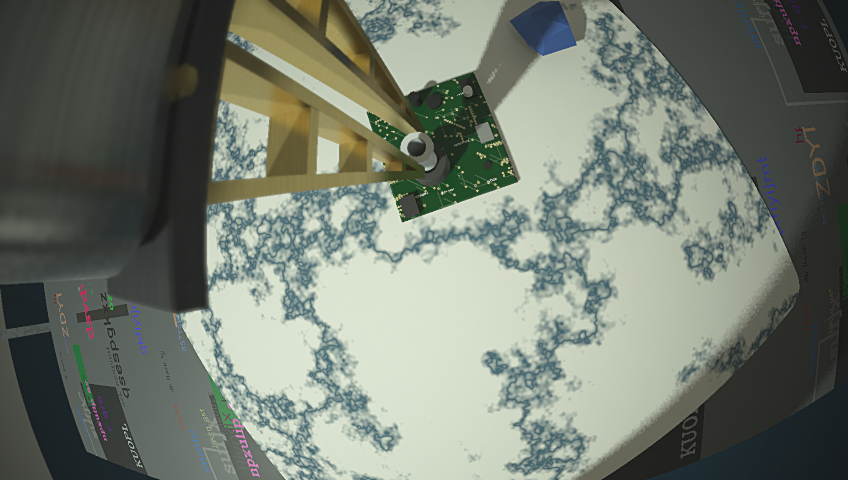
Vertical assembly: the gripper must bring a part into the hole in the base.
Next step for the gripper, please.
It's lined up and straight, so push it straight in.
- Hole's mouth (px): (425, 160)
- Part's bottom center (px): (426, 160)
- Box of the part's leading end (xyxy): [415, 149, 436, 170]
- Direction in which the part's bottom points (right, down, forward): [0.17, 0.01, 0.98]
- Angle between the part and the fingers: 8.7°
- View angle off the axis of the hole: 16.0°
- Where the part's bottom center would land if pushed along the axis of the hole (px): (426, 160)
